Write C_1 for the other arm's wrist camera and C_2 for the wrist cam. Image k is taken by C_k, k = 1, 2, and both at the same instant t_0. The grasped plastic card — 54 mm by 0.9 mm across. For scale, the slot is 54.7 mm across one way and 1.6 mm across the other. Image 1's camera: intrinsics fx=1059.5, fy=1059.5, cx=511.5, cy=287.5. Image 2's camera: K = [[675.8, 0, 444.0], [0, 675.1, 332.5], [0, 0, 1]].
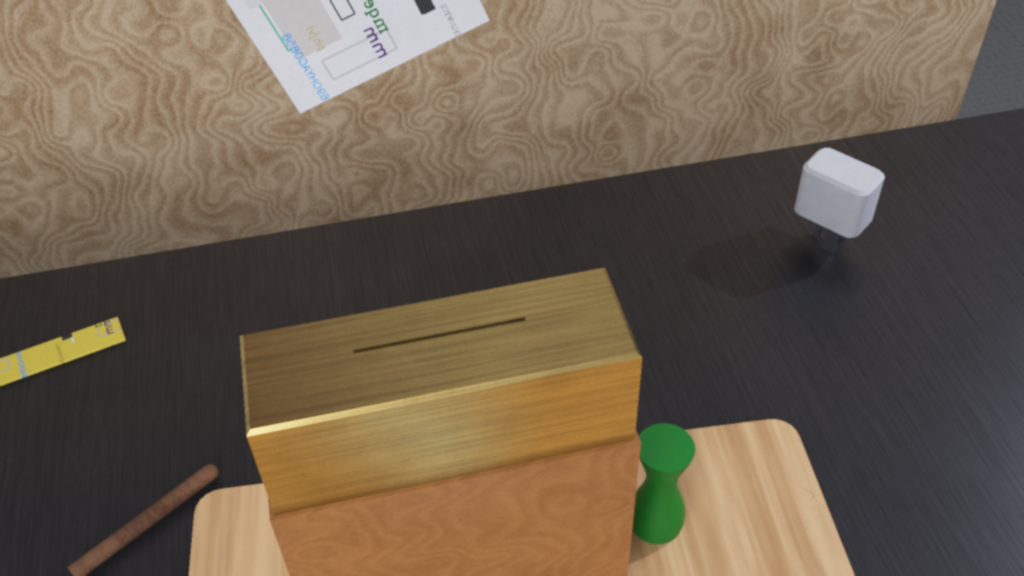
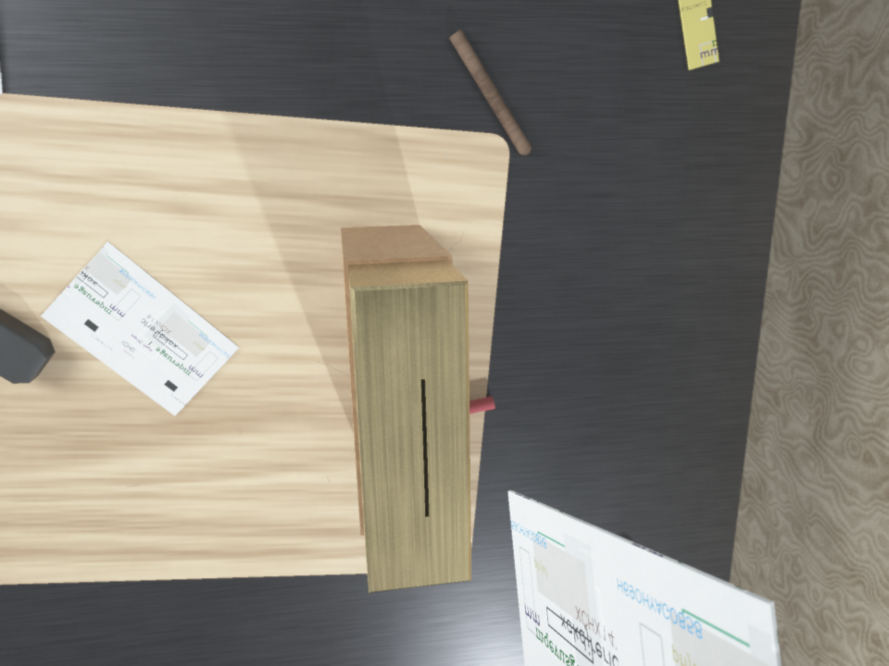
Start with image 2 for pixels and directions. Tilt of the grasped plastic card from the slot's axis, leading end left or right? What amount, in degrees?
12° left
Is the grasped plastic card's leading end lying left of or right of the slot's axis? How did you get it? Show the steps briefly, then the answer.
Leading end at (520, 607), slot at (425, 450)
Gap along the axis ≈ 92.6 mm
Pushed straight in, it lands at (453, 440)
Its miss has a component of 30.3 px right
Scale that way ≈ 2.76 px/mm
Offset = 30.3 / 2.76 = 11.0 mm
=> right
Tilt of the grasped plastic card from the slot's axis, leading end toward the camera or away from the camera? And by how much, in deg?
17° away
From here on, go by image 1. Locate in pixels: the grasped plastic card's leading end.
(393, 67)
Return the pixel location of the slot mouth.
(440, 335)
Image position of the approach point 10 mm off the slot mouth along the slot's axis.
(437, 313)
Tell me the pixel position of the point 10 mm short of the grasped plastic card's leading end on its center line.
(375, 34)
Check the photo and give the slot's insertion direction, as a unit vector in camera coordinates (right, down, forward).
[0.03, 0.69, 0.72]
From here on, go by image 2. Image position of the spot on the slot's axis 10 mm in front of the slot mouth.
(428, 462)
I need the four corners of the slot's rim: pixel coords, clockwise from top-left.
(420, 381), (425, 381), (429, 514), (425, 515)
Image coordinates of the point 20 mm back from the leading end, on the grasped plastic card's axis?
(555, 637)
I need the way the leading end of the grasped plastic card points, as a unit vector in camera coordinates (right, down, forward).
[-0.25, 0.08, 0.96]
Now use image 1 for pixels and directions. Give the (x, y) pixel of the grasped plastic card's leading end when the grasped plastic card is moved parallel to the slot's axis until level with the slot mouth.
(425, 312)
